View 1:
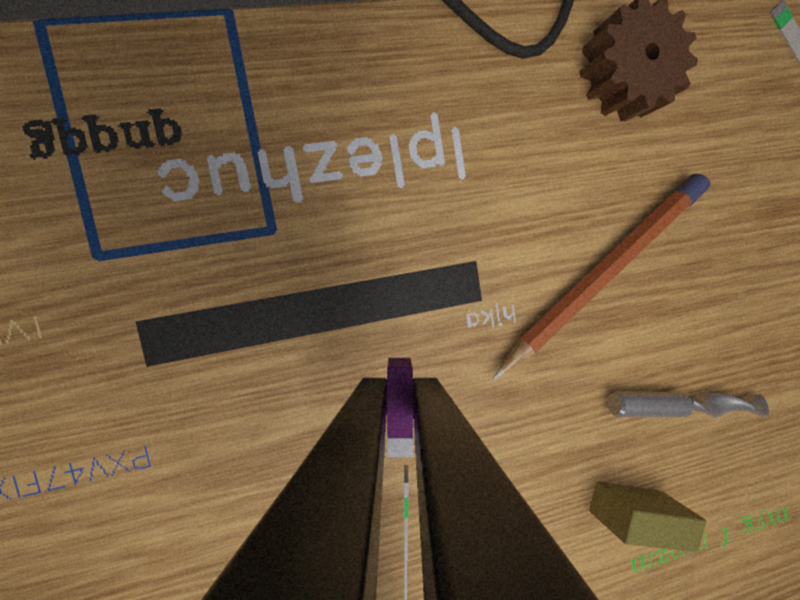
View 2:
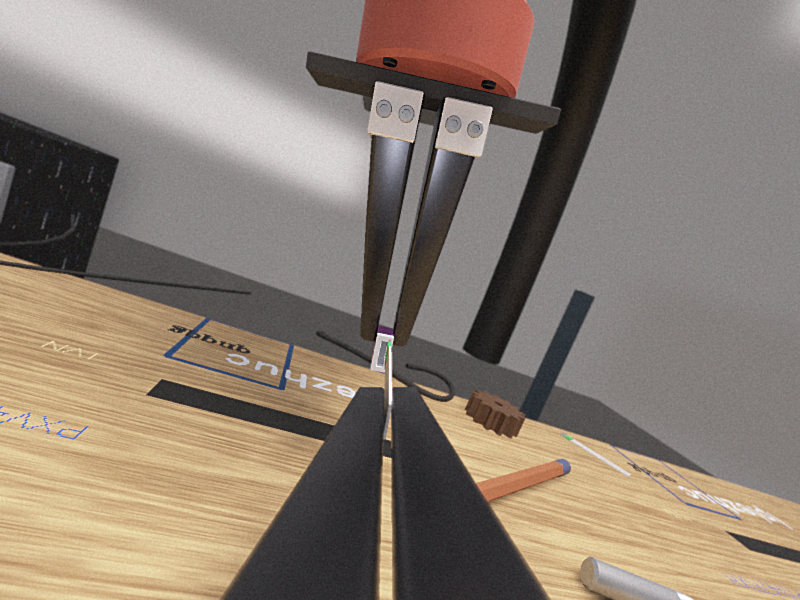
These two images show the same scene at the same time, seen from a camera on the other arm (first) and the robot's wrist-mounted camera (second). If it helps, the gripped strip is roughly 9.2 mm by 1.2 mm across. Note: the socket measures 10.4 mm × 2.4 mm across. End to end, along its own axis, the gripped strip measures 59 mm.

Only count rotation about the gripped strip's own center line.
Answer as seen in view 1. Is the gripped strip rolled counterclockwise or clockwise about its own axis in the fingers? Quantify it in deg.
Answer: 9 deg counterclockwise
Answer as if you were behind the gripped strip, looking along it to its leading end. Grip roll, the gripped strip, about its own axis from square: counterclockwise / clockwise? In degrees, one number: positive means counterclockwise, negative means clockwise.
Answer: -9
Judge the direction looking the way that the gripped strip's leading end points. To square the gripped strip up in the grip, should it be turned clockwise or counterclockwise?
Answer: Counterclockwise
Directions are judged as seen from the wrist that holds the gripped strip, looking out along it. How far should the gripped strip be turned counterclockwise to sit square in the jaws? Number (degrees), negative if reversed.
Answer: 9
